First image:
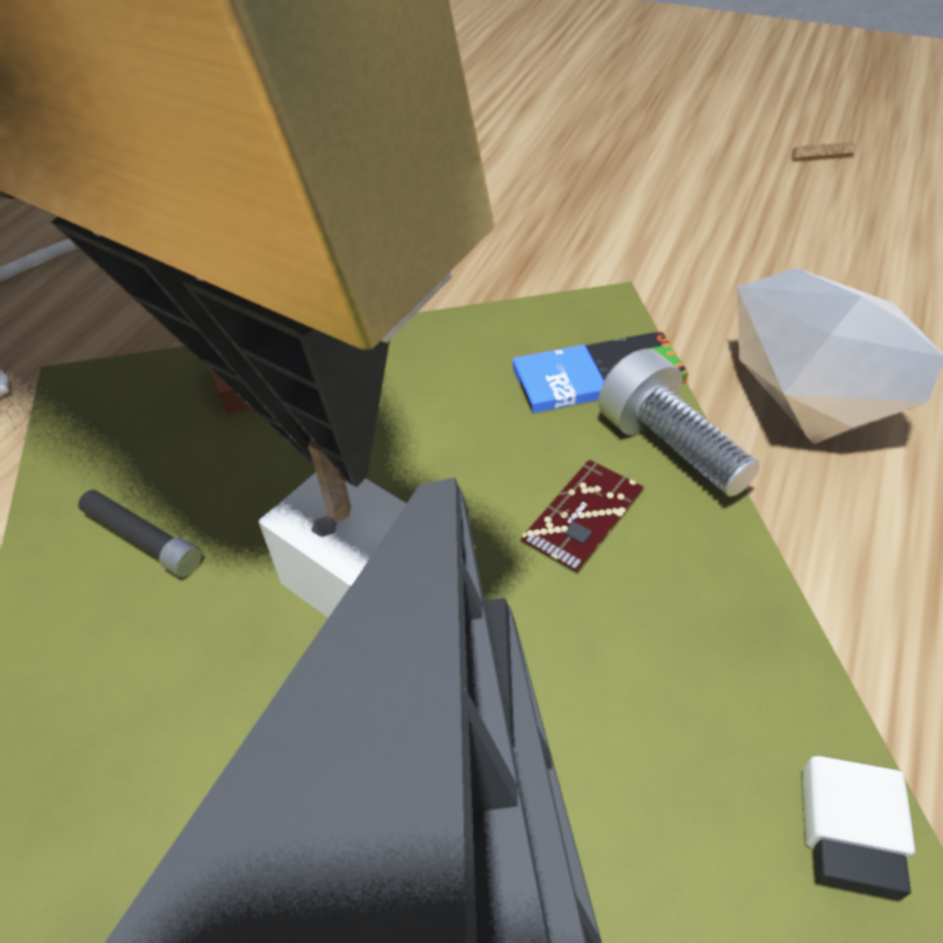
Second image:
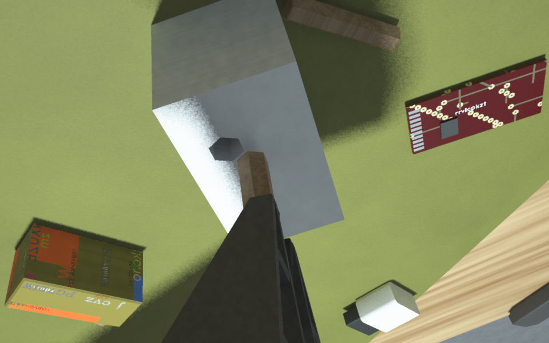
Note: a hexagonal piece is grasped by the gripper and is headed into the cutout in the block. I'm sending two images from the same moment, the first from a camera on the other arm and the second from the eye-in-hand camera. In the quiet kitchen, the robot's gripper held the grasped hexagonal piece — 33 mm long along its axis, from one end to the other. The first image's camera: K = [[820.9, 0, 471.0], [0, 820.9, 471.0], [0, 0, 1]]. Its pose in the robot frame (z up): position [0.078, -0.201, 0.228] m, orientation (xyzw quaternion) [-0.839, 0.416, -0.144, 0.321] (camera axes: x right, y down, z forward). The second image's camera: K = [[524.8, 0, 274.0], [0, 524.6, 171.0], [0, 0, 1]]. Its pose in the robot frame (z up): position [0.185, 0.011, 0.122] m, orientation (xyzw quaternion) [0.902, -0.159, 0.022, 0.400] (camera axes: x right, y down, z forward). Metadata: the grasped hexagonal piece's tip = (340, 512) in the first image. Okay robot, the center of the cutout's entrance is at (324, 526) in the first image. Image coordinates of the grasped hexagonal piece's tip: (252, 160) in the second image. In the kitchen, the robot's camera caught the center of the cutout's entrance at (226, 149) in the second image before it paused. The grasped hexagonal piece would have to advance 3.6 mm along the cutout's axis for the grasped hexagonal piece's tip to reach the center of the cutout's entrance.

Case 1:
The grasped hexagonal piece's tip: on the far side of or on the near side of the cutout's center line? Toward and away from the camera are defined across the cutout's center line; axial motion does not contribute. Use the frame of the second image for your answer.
Far side
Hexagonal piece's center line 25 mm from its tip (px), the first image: (326, 458)
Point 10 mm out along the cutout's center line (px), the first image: (318, 505)
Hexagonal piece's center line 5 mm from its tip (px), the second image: (254, 176)
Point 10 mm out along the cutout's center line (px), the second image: (231, 180)
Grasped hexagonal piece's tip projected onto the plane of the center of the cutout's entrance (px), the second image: (250, 149)
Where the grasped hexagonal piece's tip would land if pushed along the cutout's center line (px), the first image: (341, 519)
